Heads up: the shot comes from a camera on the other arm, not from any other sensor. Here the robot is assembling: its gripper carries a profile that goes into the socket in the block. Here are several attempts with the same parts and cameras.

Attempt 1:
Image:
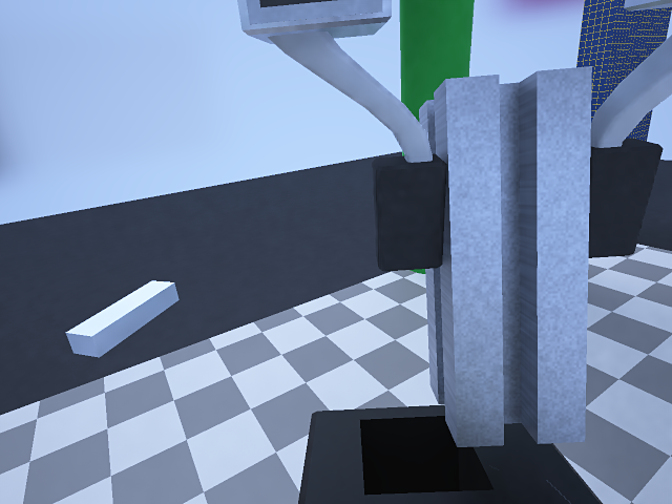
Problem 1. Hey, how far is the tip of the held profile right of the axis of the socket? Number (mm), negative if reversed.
14.7
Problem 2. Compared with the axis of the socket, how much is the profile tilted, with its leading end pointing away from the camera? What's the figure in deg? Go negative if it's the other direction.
0.0
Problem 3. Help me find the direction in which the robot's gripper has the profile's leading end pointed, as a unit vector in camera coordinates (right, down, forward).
[0.07, 0.99, 0.14]

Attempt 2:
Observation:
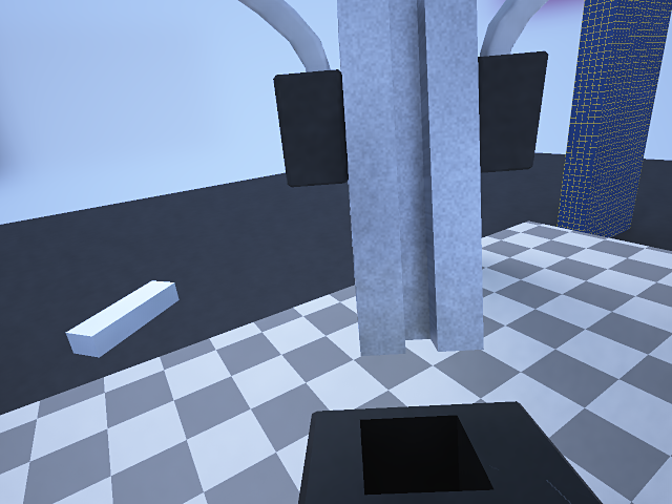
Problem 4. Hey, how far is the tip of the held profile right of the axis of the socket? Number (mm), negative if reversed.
0.0
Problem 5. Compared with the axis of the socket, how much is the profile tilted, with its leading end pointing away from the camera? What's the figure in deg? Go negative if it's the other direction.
0.0
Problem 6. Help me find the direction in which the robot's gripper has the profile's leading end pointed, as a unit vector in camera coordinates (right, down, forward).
[0.07, 0.99, 0.14]

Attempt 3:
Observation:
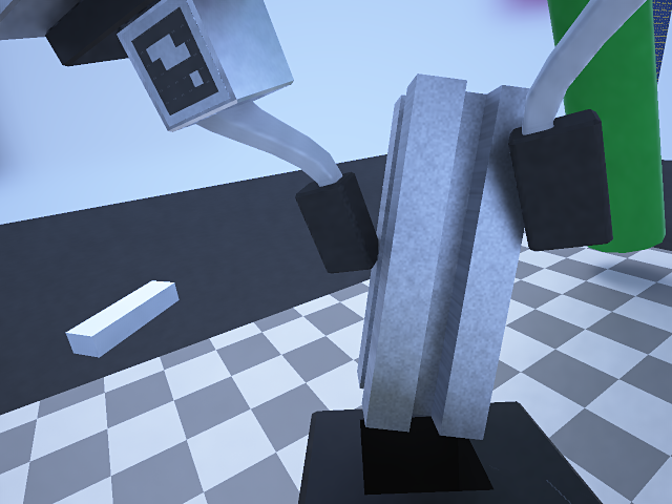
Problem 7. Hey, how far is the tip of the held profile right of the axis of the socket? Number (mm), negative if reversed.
-0.6
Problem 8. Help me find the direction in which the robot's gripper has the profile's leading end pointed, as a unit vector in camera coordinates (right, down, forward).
[-0.12, 0.98, 0.15]

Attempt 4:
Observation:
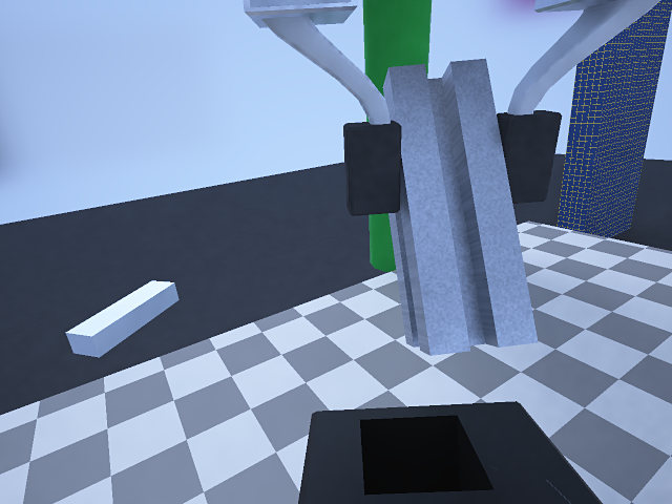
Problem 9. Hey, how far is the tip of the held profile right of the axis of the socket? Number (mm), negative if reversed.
10.0
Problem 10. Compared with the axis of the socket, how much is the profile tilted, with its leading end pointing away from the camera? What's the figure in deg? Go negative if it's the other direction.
-14.6
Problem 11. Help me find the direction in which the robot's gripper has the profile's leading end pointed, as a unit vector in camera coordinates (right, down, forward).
[0.11, 0.98, -0.14]

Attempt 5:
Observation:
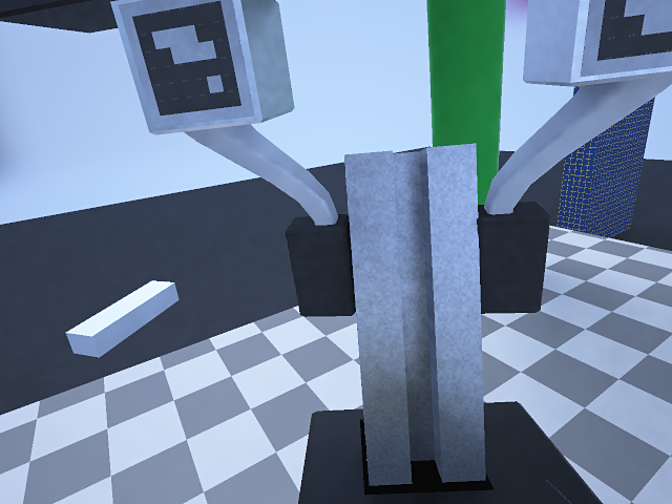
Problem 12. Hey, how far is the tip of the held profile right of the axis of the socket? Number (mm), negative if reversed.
-0.1
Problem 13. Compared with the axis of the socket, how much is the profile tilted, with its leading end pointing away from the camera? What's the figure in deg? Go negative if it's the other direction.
0.1
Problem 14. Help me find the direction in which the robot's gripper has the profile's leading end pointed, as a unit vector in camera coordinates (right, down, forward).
[0.08, 0.99, 0.14]

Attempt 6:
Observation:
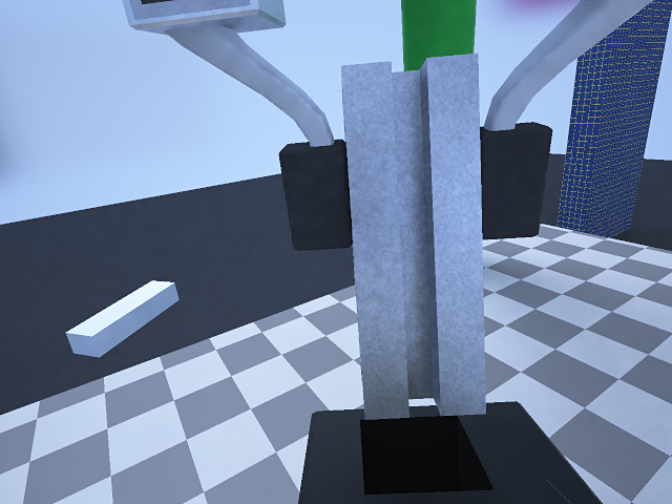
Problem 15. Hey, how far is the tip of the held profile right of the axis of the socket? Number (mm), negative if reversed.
0.1
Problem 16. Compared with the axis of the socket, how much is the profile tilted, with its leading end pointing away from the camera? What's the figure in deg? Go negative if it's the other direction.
0.0
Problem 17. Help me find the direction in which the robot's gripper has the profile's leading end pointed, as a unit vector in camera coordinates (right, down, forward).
[0.07, 0.99, 0.14]

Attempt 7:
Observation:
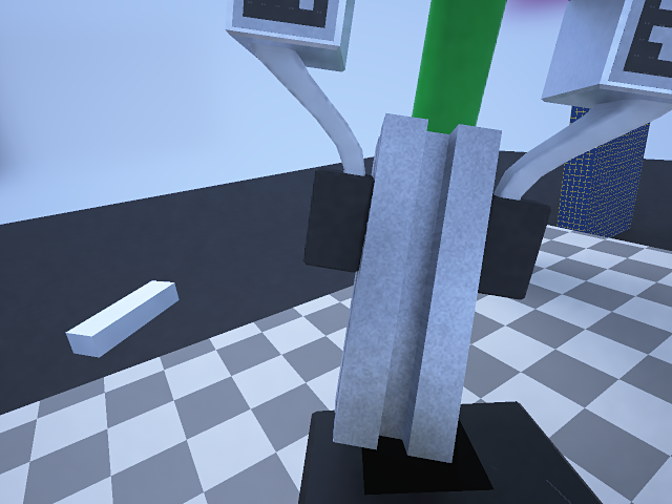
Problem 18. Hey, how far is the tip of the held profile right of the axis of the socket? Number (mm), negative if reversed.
-5.9
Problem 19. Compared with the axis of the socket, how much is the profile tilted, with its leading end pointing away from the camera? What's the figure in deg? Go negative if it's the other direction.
-11.4
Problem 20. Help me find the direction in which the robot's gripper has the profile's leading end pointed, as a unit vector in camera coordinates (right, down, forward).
[-0.16, 0.99, -0.03]

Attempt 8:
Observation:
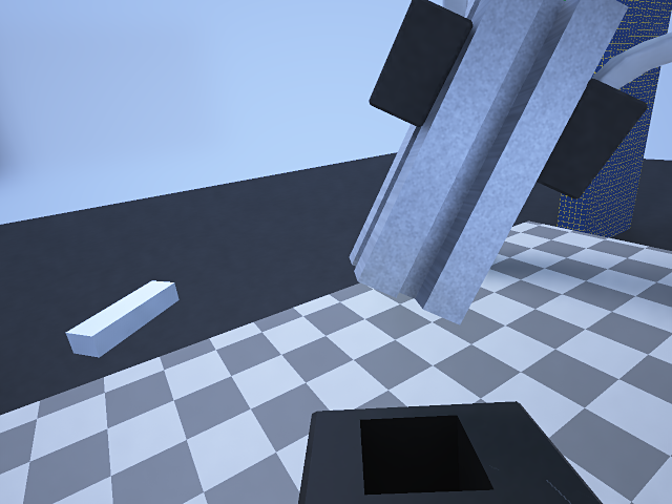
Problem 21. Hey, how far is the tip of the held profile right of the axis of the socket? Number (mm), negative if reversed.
-2.1
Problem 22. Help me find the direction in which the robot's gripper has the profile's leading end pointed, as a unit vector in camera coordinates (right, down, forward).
[-0.41, 0.90, 0.16]
